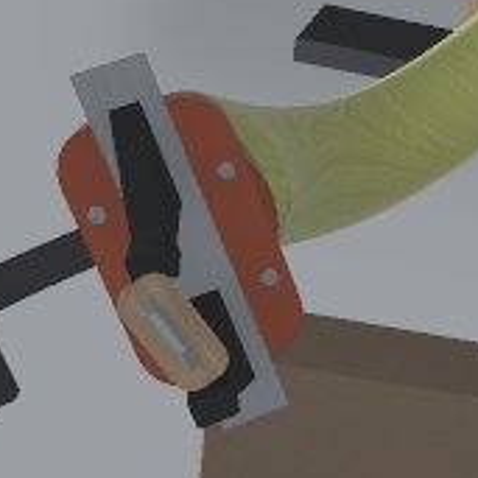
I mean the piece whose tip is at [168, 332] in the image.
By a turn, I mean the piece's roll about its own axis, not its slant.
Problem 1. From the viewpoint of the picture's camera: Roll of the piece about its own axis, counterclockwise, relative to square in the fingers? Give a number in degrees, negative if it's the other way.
14
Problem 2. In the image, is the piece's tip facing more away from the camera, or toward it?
Toward
